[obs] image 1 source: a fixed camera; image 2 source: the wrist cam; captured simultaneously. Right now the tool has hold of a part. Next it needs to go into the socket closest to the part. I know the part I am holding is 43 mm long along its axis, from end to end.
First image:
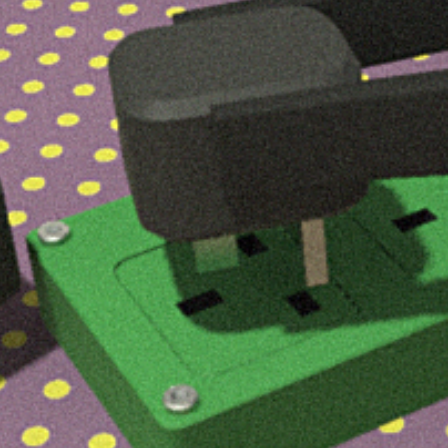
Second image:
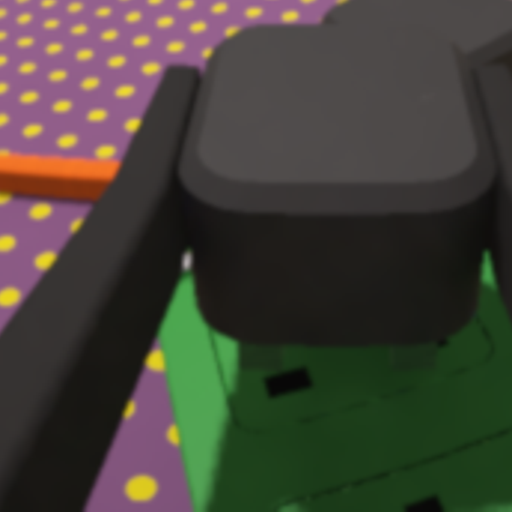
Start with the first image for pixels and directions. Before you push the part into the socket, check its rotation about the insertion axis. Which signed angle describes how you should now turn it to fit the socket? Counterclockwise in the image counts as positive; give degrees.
+16.4°
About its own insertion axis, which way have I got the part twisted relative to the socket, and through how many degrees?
Clockwise, through 16.4 degrees.
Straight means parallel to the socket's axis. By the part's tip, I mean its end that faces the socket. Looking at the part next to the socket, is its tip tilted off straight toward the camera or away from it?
Its tip is tilted off toward the camera.
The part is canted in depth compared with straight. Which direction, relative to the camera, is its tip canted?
Toward the camera
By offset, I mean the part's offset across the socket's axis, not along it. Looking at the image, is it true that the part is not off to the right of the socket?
No
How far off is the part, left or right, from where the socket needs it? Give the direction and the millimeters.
4.5 mm right
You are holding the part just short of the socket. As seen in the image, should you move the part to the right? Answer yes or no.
No
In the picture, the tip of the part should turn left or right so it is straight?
left
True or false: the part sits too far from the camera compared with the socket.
True
